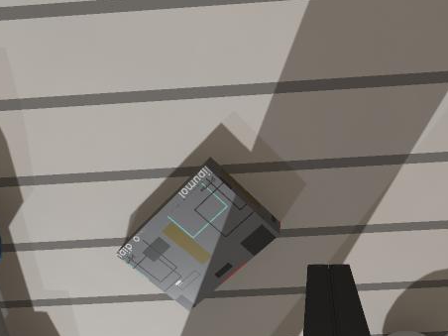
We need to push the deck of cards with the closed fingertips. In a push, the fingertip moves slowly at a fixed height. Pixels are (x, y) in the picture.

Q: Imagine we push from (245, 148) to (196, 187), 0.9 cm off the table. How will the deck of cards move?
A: It slides, and turns counterclockwise by about 20° (seen from above).
